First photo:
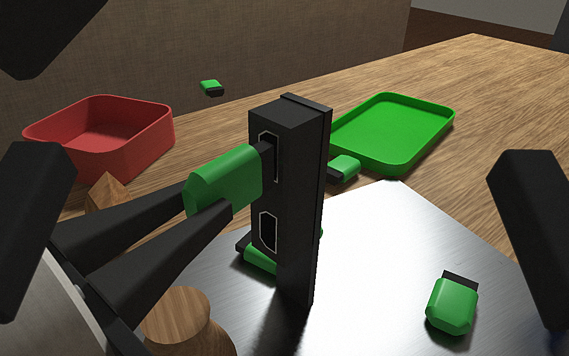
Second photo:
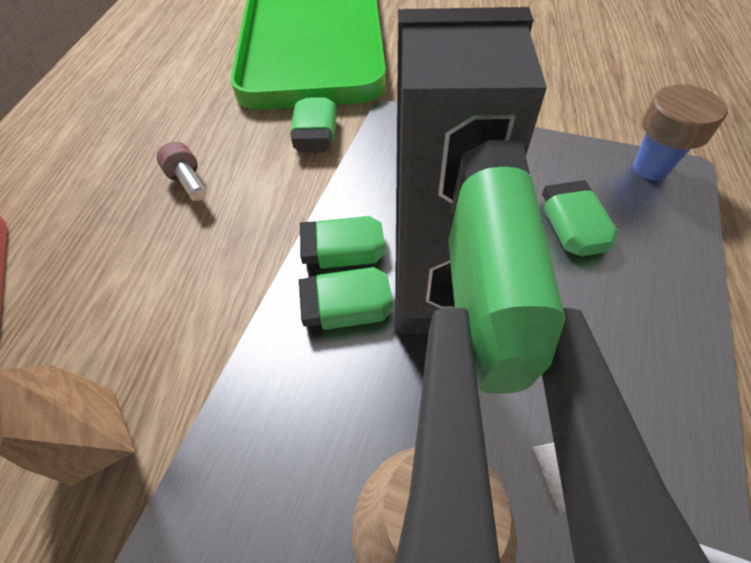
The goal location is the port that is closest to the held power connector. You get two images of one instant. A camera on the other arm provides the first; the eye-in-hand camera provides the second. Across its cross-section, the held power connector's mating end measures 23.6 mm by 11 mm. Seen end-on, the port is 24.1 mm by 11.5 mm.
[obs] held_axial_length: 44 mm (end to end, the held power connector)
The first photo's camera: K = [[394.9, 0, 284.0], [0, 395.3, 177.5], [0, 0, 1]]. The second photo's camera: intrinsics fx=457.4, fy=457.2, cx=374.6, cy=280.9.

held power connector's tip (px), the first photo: (265, 161)
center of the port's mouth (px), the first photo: (268, 155)
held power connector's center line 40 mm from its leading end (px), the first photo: (198, 204)
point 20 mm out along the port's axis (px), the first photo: (236, 171)
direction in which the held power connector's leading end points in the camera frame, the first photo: [0.66, -0.46, 0.60]
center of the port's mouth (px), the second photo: (472, 166)
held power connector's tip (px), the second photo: (481, 181)
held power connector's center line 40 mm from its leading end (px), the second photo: (509, 355)
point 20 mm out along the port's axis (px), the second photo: (481, 236)
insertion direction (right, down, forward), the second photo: [0.03, -0.82, 0.57]
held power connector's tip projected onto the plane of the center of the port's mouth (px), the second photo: (480, 170)
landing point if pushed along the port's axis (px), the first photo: (271, 159)

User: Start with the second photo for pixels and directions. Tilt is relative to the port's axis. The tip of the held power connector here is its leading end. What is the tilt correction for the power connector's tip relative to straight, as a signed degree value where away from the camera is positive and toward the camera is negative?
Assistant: +4°

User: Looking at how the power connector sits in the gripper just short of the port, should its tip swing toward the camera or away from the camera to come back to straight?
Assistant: Its tip should swing 4° away from the camera.

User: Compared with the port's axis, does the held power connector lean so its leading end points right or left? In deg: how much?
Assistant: left, 1 deg

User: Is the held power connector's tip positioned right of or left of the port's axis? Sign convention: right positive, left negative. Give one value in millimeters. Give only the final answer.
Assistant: +1.5

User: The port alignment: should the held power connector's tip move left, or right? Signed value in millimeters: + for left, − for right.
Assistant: +1.5

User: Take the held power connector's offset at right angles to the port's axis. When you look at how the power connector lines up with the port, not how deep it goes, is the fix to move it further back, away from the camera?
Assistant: No

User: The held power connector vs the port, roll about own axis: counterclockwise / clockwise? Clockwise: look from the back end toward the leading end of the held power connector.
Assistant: clockwise

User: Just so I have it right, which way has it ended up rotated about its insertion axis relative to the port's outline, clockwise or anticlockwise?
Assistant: Clockwise
